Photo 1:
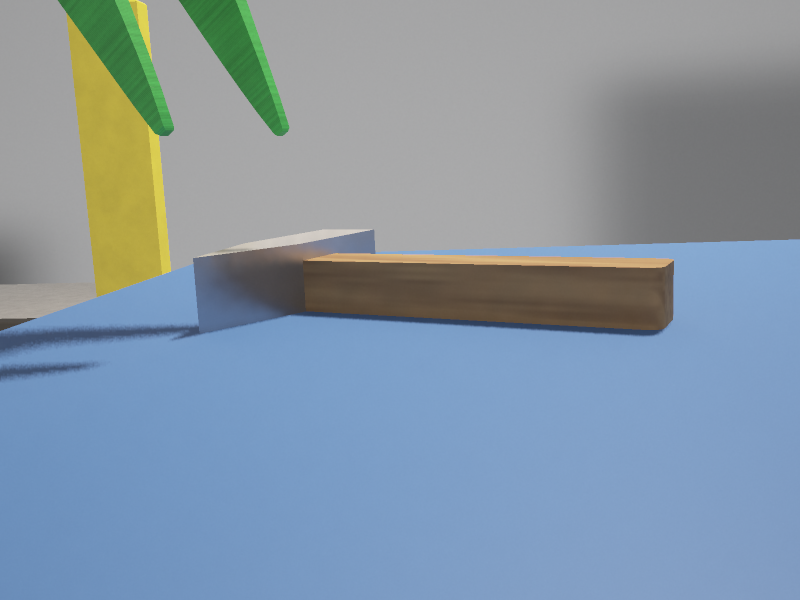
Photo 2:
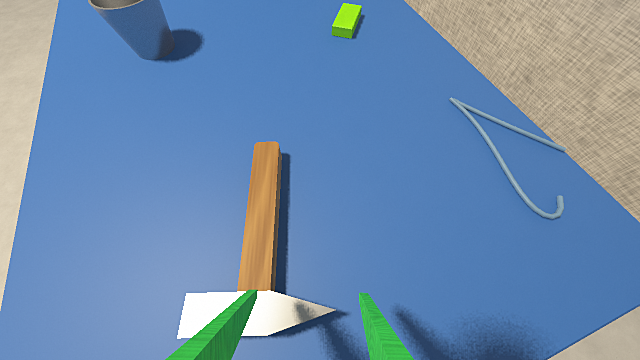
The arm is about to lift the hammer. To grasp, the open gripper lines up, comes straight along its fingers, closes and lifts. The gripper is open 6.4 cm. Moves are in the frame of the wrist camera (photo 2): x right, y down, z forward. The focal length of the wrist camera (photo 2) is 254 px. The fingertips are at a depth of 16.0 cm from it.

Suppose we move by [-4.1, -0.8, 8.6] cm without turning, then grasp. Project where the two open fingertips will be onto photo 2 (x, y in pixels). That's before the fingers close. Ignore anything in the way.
[237, 245] and [303, 246]

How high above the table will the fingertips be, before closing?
0.9 cm

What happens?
It swings in the fingers, since they grip too far from its center of mass.

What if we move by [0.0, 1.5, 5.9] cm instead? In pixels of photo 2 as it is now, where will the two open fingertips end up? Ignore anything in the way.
[274, 280] and [348, 282]

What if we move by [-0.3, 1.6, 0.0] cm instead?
[252, 317] and [353, 321]
